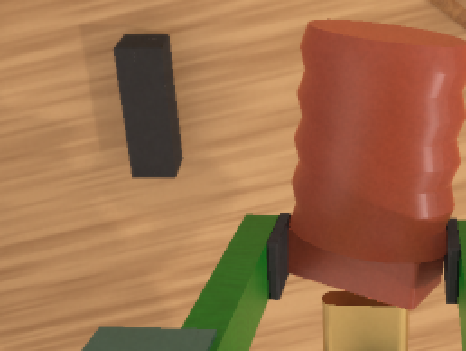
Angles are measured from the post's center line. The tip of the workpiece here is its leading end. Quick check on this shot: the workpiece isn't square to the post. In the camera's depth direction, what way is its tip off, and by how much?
Toward the camera, 9°
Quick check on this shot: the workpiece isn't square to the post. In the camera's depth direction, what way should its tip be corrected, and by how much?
Away from the camera, 9°
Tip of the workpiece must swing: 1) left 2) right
2
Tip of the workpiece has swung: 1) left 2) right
1
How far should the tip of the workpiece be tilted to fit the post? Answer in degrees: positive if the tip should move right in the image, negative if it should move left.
+5°
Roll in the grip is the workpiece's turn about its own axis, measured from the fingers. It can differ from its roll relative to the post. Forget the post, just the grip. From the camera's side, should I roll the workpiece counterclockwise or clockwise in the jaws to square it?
counterclockwise
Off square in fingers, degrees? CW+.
+23°
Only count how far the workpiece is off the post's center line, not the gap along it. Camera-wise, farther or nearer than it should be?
Farther
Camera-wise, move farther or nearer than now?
Nearer
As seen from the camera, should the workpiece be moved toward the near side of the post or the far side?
near
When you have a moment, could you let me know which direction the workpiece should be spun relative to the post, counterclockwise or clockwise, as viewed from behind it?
Counterclockwise
